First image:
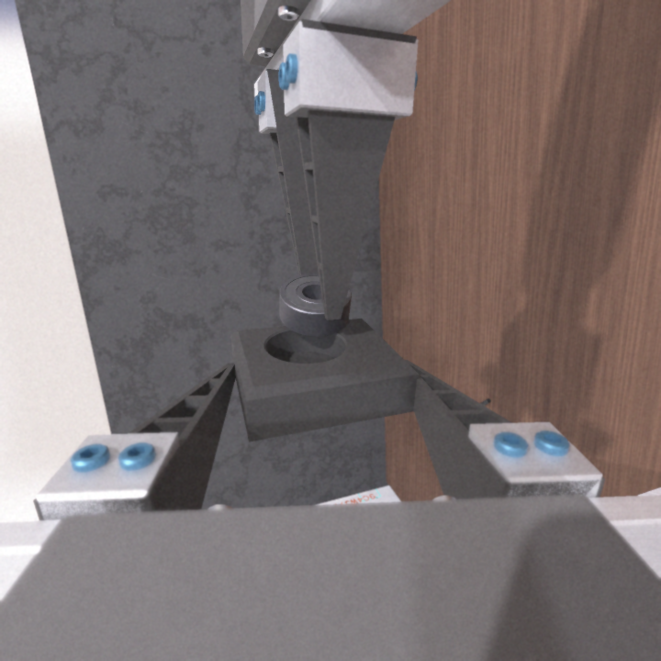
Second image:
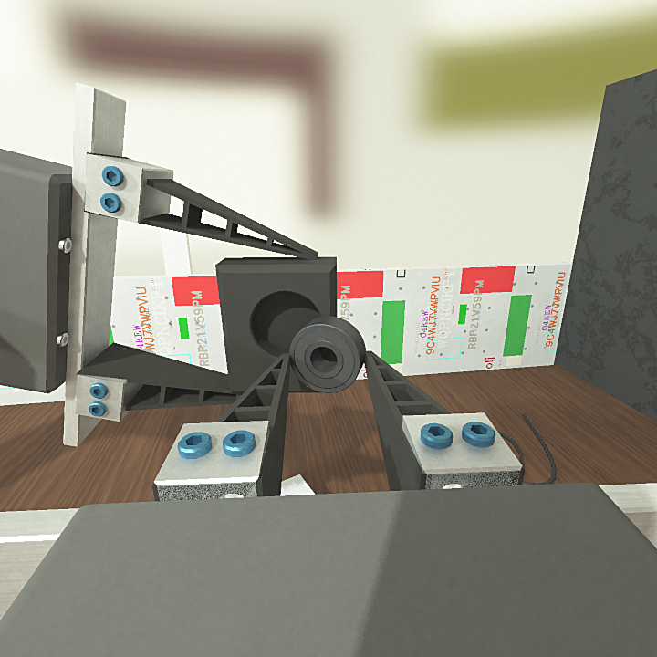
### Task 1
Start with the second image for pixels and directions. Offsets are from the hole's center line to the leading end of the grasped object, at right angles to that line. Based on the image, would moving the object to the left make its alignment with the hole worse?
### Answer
No
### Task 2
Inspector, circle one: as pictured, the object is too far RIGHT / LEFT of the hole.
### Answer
Right
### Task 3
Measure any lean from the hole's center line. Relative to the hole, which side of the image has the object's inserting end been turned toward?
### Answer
Right
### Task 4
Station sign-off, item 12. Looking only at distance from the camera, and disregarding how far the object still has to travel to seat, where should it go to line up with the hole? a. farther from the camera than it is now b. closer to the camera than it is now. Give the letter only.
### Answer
b
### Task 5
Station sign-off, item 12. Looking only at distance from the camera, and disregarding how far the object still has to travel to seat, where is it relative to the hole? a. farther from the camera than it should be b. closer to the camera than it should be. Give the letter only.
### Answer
a
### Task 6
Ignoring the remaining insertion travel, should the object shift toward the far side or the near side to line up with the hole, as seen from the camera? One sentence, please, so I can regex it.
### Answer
It should shift toward the near side.
